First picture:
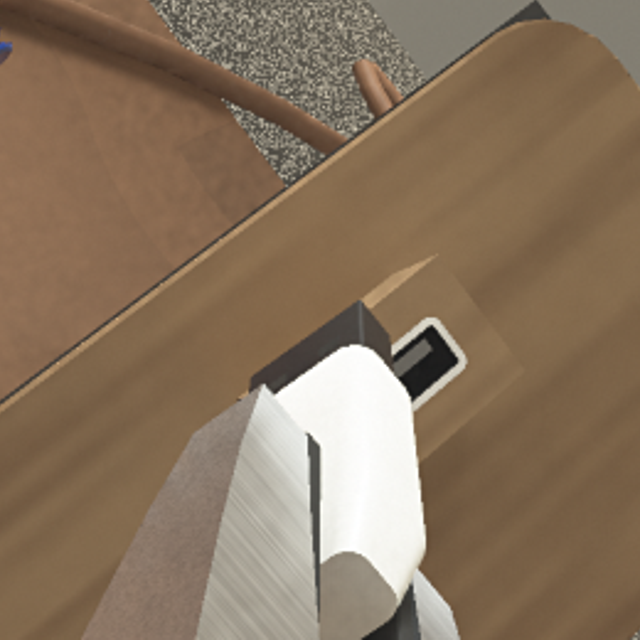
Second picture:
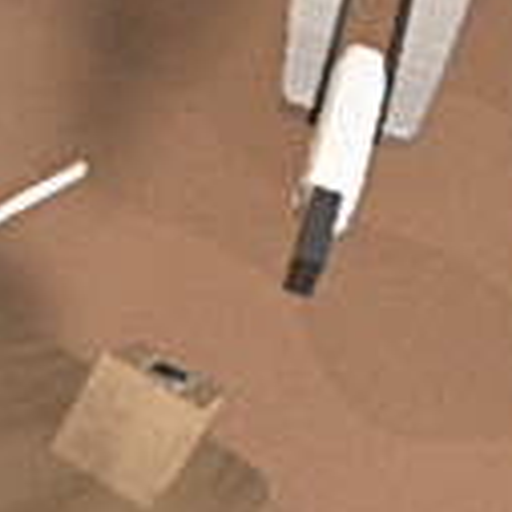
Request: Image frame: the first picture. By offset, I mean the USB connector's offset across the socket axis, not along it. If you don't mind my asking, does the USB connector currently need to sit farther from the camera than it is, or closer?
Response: farther
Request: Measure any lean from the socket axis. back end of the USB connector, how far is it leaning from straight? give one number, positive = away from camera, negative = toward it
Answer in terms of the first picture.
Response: -24°
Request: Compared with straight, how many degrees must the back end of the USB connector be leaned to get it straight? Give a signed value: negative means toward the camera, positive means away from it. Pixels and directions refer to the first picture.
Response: +24°
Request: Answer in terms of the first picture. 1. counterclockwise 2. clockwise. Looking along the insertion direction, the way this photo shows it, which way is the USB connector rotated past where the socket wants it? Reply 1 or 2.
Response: 1
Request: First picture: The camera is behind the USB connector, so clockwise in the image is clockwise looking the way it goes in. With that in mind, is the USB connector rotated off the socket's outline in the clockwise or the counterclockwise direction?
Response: It's rotated off in the counterclockwise direction.
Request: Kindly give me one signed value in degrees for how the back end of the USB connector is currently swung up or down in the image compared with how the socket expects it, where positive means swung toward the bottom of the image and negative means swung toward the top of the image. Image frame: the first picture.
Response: +24°
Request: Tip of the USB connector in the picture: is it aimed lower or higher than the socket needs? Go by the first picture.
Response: higher
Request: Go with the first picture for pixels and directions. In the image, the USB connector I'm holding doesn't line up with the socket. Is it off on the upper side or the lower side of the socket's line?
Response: upper
